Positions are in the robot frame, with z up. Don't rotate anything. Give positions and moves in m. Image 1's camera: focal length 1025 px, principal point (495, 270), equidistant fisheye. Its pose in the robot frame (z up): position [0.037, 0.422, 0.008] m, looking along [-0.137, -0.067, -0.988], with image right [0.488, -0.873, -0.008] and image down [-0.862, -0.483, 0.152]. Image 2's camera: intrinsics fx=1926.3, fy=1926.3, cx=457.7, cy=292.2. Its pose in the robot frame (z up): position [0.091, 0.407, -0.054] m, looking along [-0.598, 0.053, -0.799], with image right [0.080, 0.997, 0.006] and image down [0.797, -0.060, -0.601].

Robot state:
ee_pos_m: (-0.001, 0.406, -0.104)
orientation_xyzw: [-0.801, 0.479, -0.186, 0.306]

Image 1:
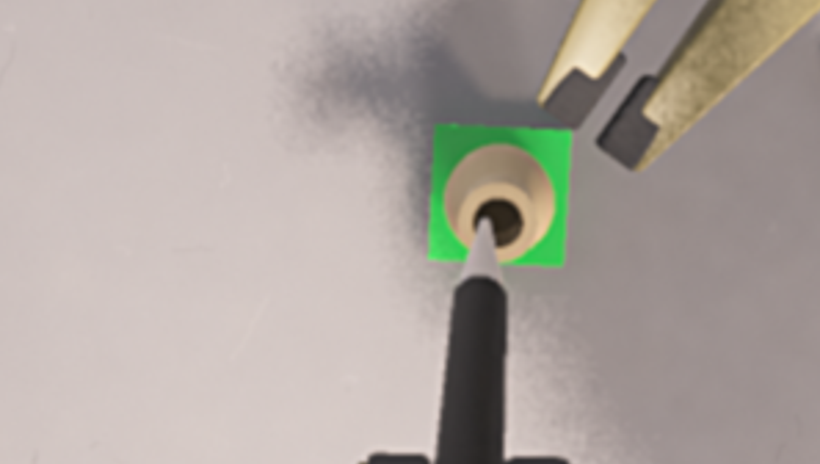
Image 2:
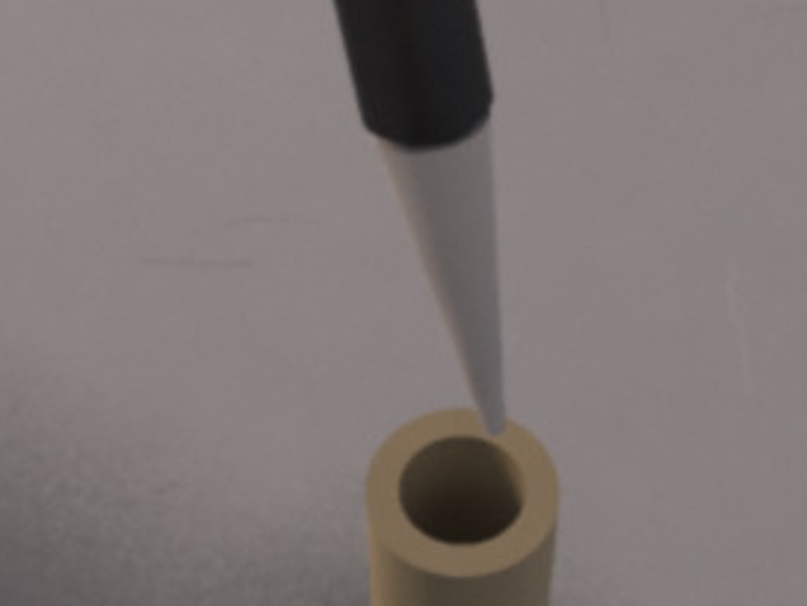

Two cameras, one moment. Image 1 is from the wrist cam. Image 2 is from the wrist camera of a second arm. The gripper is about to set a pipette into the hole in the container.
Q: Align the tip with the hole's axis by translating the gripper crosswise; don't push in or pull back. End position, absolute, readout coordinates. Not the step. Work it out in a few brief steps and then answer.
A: Now at (-0.001, 0.406, -0.104)
Move by (0.000, -0.002, 0.000)
x: -0.001 + 0.000 = -0.001
y: 0.406 - 0.002 = 0.404
z: -0.104 + 0.000 = -0.104
=> (-0.001, 0.404, -0.104)
